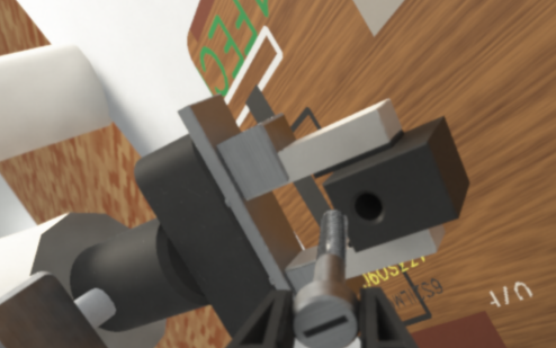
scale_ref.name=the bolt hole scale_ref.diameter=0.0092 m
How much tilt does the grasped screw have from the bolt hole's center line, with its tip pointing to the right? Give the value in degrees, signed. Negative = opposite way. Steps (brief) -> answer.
Tip at [334, 221]
50 mm back along its center line: [326, 317]
If it were straight, that would be at [265, 305]
The difference has a component of 57.9 px to the right
At about 4.29 px/mm, that's 57.9 / 4.29 = 13.5 mm
Its rear end leans asin(13.5 / 50) = 16° that way, so its tip points to the left
Answer: -16
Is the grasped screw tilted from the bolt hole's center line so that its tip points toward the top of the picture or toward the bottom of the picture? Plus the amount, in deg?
2° up
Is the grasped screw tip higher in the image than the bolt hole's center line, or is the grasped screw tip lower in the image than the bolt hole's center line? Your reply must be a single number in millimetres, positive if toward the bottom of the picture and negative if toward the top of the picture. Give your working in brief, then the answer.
Tip at [334, 221], bolt hole at [367, 208]
Gap along the axis ≈ 12.7 mm
Pushed straight in, it lands at [346, 206]
Its miss has a component of 0.1 px toward the top of the picture
Scale that way ≈ 2.99 px/mm
Offset = 0.1 / 2.99 = 0.0 mm
Answer: 0.0
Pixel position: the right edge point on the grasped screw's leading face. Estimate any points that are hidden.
[347, 220]
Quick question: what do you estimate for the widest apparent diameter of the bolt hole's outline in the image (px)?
29
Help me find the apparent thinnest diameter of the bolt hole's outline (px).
26
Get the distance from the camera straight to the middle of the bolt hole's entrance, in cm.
17.3 cm
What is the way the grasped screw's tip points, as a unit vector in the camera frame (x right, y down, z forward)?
[0.00, -0.53, 0.85]
